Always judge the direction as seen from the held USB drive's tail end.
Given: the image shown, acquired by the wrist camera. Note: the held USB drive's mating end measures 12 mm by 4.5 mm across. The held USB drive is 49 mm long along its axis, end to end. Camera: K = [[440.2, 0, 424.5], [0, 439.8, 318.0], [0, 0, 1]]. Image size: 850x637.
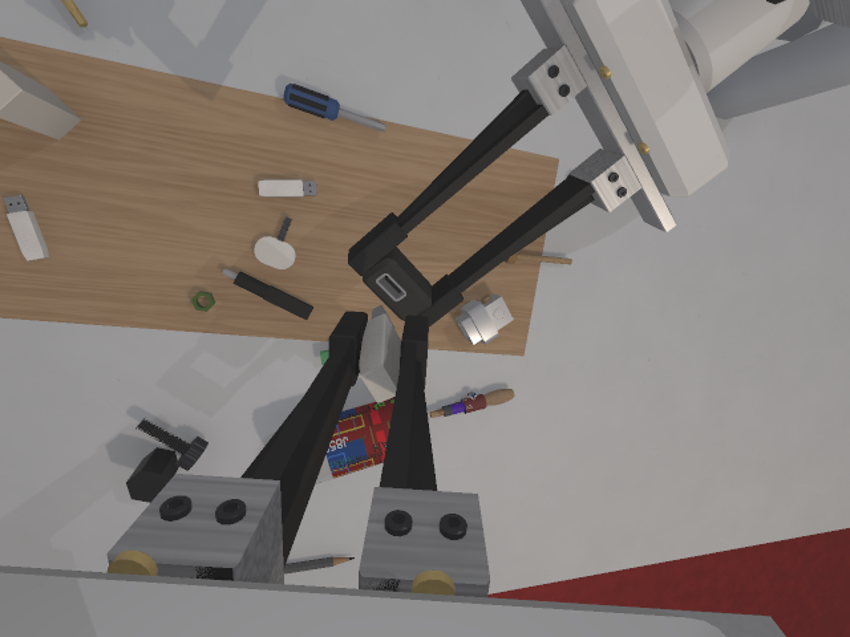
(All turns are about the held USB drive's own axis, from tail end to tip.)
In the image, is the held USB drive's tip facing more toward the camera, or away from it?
away
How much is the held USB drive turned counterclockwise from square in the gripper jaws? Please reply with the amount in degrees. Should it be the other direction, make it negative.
29
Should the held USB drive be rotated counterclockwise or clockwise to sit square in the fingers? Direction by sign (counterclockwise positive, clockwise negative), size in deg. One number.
-29
